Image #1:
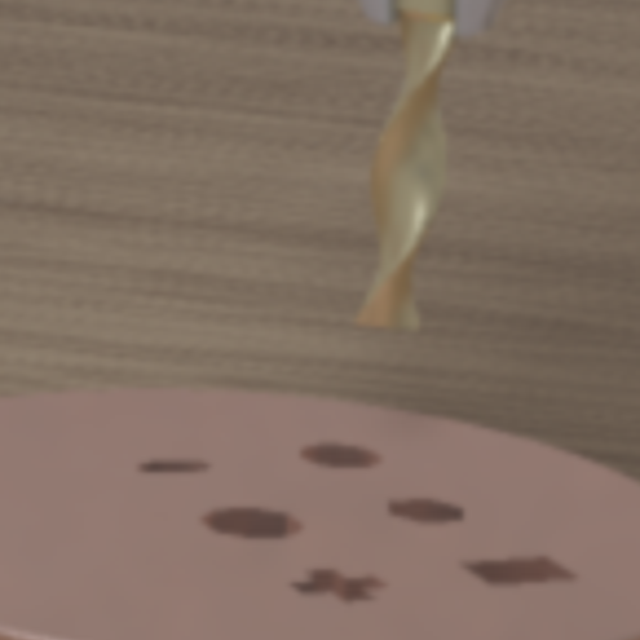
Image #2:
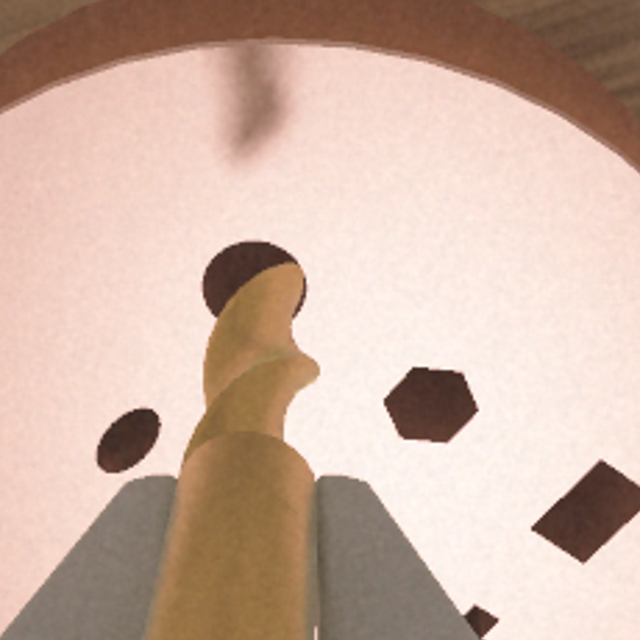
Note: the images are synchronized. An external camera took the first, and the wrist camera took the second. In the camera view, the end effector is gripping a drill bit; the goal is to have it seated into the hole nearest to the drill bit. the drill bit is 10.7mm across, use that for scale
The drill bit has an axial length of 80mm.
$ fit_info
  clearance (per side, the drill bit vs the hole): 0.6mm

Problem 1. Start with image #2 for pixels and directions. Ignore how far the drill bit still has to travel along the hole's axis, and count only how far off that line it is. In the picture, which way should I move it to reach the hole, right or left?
left
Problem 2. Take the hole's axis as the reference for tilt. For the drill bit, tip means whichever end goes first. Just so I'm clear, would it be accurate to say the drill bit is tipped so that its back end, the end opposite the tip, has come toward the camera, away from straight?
Yes
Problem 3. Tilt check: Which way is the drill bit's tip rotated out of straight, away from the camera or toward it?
The tip is rotated 9° away from the camera.
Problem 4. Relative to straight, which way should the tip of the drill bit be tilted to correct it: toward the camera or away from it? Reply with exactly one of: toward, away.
toward
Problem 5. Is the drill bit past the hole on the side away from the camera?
No
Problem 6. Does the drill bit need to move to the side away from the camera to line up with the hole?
Yes
